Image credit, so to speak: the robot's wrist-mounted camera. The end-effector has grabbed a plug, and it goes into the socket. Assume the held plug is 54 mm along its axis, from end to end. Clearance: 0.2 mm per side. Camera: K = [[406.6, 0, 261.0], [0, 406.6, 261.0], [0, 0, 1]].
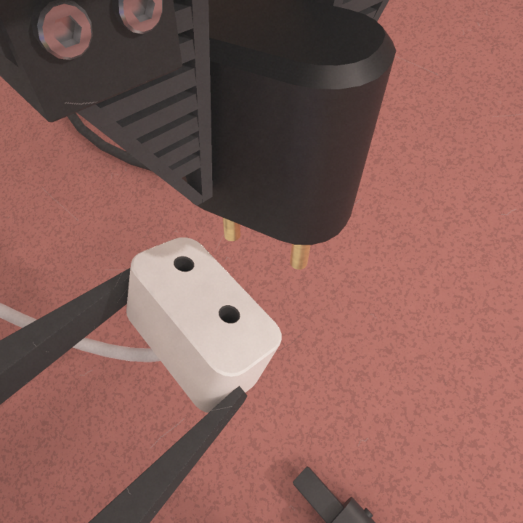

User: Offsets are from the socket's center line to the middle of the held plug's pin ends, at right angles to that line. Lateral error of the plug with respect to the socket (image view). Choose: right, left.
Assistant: Right
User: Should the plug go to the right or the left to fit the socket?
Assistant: It should go to the left.
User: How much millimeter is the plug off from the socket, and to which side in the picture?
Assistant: 11 mm to the right
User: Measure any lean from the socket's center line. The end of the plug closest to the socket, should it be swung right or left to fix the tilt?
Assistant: It should be swung left.
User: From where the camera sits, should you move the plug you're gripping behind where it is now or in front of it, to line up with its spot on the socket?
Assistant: In front
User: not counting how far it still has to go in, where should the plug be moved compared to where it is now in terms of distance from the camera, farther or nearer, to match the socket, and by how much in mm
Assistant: nearer, 9 mm
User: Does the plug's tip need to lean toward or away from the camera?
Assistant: It needs to lean toward the camera.
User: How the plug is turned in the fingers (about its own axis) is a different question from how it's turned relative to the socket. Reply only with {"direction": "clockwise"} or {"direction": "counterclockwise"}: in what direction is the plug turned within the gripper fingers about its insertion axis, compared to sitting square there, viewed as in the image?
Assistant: {"direction": "counterclockwise"}
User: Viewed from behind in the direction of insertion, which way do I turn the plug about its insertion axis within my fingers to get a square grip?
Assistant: Clockwise
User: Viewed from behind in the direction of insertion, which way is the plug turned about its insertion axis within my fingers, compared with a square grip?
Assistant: Anticlockwise
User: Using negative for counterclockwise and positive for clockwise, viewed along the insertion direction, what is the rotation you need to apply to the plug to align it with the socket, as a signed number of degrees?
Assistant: +19°
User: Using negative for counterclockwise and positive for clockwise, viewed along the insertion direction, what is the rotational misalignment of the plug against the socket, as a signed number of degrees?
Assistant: -19°
